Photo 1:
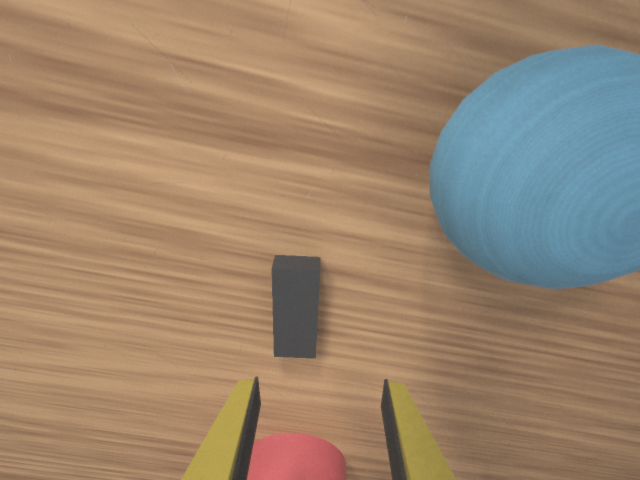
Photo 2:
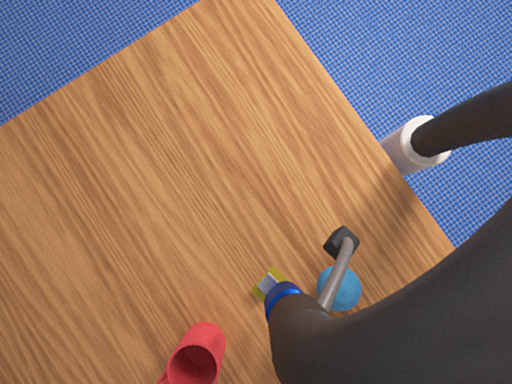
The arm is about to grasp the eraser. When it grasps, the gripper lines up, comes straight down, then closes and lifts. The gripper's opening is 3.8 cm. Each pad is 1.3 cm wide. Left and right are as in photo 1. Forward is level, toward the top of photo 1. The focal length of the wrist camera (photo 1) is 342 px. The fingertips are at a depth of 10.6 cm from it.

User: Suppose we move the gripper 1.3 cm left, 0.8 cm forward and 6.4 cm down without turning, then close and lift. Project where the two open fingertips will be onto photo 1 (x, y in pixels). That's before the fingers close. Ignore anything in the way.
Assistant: (254, 261) and (336, 262)

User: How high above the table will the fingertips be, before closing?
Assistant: 0.4 cm

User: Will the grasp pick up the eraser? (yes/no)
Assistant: yes

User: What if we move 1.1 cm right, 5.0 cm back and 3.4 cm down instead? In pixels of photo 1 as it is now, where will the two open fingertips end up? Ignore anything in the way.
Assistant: (304, 401) and (385, 402)

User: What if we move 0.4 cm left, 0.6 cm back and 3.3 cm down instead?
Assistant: (264, 330) and (358, 332)
